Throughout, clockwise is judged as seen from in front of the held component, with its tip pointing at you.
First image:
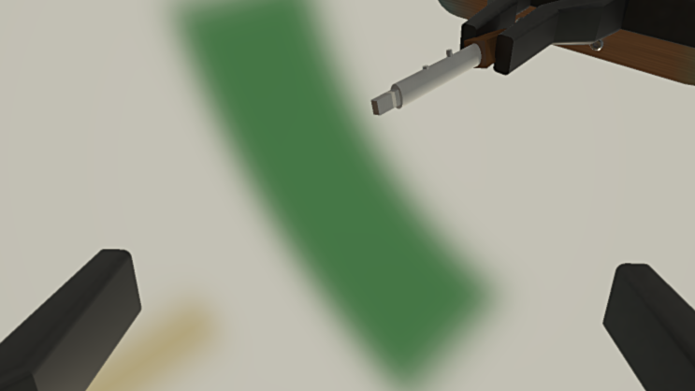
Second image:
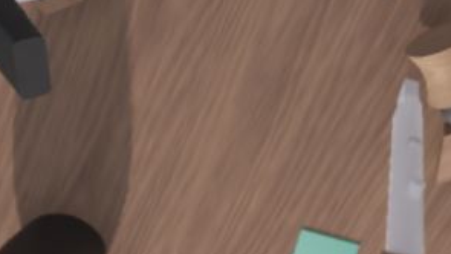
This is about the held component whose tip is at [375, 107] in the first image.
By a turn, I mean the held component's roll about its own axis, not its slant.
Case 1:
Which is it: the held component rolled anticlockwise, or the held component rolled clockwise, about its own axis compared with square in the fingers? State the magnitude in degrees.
16° anticlockwise

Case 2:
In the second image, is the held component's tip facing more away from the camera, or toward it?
Away

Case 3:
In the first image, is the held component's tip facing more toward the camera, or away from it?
Toward
